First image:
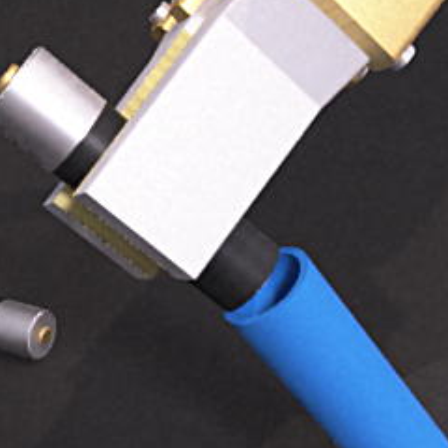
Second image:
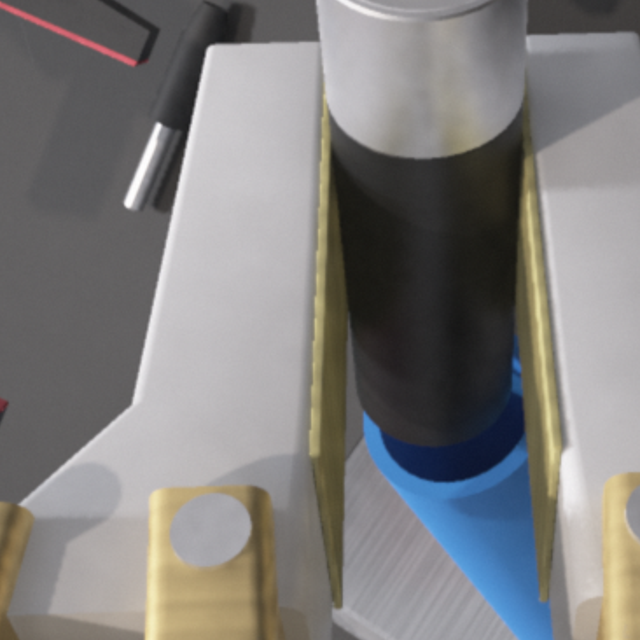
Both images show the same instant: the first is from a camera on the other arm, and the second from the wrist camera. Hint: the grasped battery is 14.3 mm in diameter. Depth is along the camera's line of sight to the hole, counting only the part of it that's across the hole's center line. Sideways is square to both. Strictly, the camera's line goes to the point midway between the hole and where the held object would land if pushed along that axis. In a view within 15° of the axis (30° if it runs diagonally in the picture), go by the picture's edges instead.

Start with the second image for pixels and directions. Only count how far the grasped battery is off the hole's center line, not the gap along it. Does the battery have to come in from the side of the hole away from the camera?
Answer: Yes

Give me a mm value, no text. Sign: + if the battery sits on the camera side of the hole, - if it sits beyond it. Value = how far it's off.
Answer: -1.6

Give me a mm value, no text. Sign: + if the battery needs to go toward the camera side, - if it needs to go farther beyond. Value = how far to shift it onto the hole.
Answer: 1.6

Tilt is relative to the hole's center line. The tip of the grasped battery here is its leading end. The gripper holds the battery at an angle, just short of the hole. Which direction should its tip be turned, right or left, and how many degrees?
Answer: Right, 17 degrees

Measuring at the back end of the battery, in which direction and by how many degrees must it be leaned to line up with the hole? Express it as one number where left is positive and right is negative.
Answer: +17°

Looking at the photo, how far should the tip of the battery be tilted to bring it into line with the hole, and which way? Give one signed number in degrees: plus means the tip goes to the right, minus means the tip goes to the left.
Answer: 17°
